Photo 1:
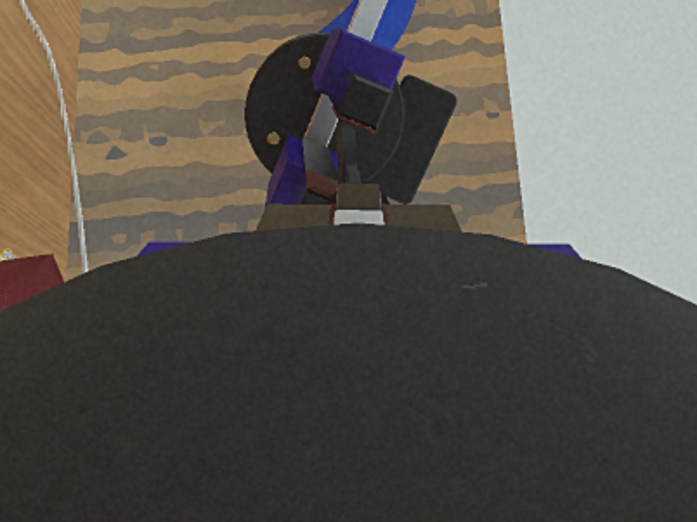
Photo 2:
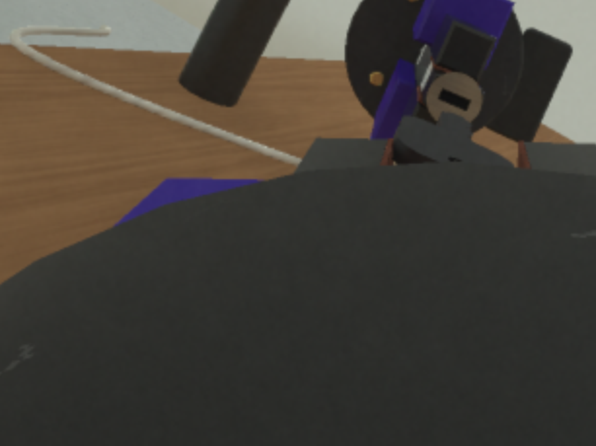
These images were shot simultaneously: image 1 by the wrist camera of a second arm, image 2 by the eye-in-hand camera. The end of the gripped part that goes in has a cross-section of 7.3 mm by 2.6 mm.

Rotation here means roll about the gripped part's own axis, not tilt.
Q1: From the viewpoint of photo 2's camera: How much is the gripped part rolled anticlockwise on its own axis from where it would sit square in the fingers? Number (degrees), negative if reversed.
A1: -23
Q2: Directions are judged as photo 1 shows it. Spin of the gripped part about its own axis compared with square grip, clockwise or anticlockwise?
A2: Anticlockwise
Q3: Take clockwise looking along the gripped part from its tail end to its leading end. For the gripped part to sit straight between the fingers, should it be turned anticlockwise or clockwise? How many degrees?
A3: 23° anticlockwise
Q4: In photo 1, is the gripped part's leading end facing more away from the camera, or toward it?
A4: Toward
